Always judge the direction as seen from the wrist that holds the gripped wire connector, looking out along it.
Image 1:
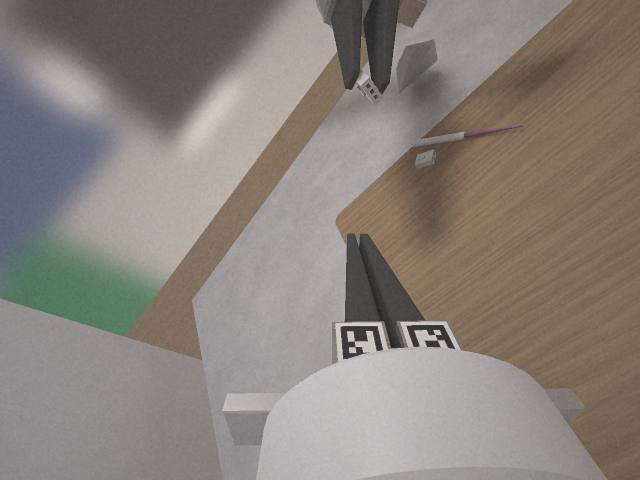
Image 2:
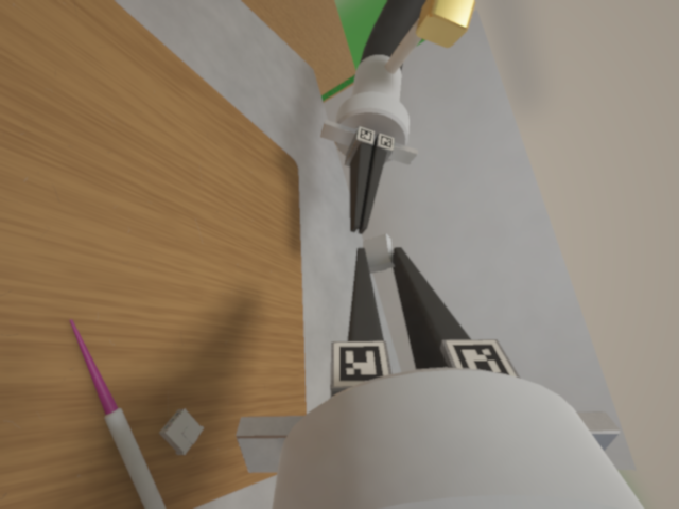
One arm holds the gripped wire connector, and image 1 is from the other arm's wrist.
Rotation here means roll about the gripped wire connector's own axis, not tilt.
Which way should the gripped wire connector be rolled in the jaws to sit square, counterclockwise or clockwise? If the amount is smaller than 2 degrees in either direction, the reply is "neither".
clockwise

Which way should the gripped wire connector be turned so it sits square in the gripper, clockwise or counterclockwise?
clockwise
